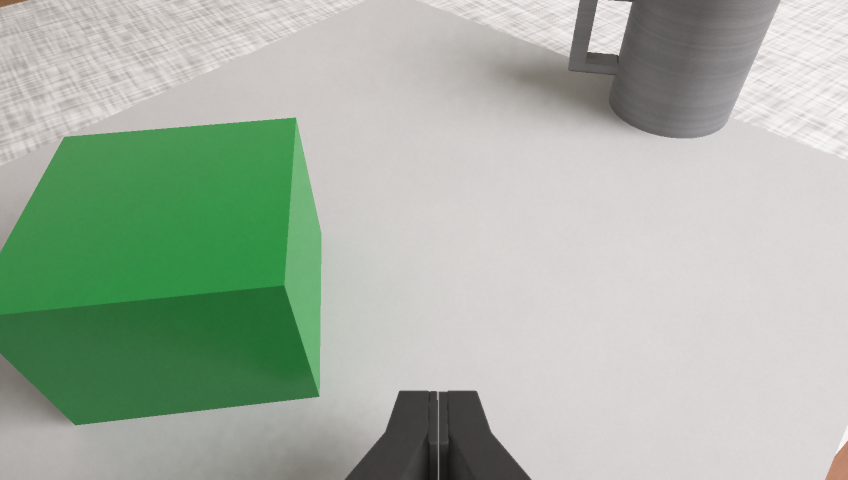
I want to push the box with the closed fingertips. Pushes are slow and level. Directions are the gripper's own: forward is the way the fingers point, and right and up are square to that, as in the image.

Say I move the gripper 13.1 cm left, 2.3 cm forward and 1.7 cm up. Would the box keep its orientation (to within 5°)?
No.
